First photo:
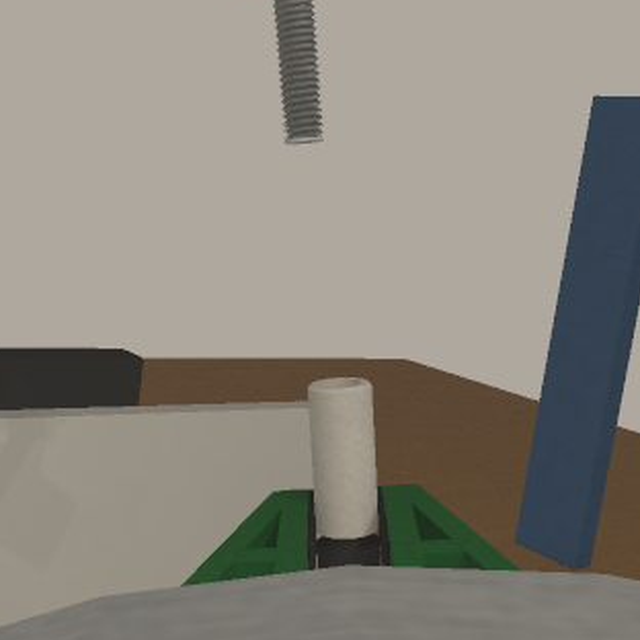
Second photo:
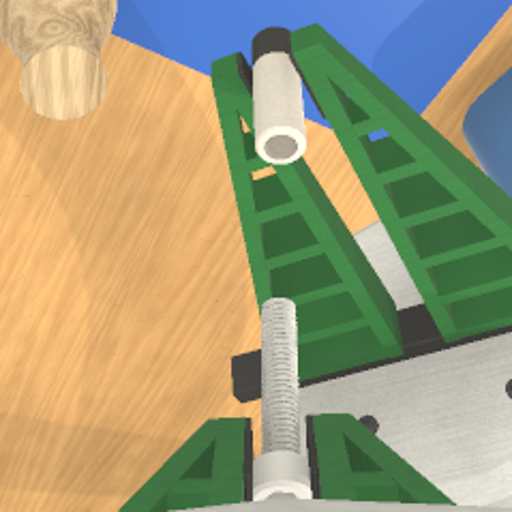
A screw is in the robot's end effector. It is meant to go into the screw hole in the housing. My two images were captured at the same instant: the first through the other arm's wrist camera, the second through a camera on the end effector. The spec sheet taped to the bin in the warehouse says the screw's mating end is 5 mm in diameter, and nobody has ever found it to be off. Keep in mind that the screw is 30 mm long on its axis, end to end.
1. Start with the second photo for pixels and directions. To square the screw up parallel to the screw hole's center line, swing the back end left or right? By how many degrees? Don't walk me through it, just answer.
1.6 deg right
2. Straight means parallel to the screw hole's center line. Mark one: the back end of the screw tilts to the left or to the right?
left
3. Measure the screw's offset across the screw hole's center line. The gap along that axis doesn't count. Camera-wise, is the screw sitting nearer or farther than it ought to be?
farther
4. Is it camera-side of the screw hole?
No.
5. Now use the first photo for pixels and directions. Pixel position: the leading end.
(304, 142)
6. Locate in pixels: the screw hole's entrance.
(339, 383)
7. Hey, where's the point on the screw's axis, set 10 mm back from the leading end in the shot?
(297, 57)
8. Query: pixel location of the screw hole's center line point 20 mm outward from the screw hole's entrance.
(330, 224)
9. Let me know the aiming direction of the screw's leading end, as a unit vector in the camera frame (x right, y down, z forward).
[0.08, 0.99, 0.12]
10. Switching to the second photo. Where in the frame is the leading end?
(278, 307)
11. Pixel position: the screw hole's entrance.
(280, 147)
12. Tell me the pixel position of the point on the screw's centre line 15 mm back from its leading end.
(280, 396)
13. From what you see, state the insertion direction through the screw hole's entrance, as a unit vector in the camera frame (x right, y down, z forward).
[-0.01, -0.73, 0.68]
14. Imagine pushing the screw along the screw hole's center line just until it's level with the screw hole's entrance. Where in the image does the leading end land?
(271, 161)
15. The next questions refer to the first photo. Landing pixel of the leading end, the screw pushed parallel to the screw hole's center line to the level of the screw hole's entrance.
(318, 387)
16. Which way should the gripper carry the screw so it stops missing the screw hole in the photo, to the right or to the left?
It should carry it to the right.
